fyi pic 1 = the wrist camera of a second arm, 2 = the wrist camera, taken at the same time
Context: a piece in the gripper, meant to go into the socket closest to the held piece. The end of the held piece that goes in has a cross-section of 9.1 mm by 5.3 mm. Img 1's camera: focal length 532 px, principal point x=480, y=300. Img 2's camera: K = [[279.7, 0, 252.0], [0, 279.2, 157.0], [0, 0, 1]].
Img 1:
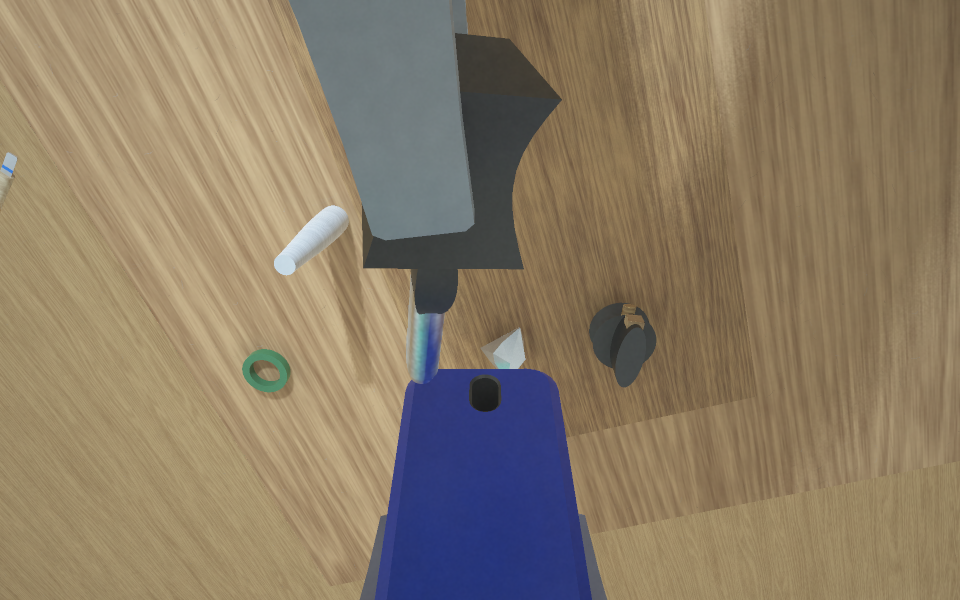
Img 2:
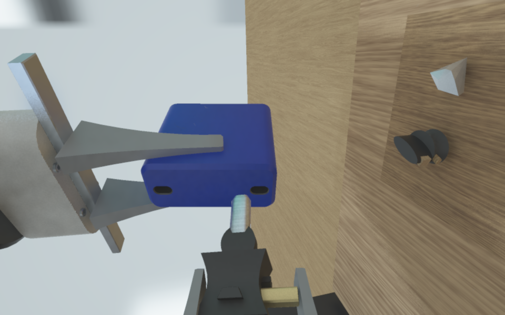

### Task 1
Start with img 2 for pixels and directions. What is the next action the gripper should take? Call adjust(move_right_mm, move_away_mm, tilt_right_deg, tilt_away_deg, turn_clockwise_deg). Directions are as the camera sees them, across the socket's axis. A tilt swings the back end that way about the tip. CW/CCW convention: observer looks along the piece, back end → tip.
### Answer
adjust(9.0, 11.4, 1, -8, 10)
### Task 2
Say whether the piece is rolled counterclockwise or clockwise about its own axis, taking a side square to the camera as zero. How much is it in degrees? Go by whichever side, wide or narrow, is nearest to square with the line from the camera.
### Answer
Counterclockwise, 13°
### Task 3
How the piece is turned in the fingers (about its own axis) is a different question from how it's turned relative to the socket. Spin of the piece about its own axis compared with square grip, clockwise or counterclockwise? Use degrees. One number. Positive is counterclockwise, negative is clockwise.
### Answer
10
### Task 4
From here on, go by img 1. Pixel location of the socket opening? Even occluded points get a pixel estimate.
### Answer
x=485, y=392
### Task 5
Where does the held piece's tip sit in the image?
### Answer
x=420, y=369
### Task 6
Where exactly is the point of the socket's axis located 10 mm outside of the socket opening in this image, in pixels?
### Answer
x=485, y=357
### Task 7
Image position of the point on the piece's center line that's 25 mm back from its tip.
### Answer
x=431, y=251
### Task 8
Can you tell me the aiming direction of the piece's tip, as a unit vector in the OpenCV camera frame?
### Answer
[-0.13, 0.78, 0.61]
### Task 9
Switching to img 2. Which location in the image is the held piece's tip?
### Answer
x=241, y=197
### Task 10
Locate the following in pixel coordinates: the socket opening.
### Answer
x=259, y=190
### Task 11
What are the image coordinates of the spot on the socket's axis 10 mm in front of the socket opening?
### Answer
x=259, y=204
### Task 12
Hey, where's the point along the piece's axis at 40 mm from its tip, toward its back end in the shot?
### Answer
x=237, y=286
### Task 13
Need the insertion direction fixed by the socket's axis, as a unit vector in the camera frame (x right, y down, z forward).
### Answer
[0.00, -0.63, 0.78]
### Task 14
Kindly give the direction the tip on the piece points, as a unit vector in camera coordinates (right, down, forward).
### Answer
[0.01, -0.73, 0.68]
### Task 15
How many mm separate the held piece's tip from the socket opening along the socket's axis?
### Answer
15.7 mm
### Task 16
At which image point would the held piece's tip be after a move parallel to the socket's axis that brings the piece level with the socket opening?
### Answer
x=242, y=174
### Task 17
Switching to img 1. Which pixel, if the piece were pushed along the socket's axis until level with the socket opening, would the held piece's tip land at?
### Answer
x=426, y=427
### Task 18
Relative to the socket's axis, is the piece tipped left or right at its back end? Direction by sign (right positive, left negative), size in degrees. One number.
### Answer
8
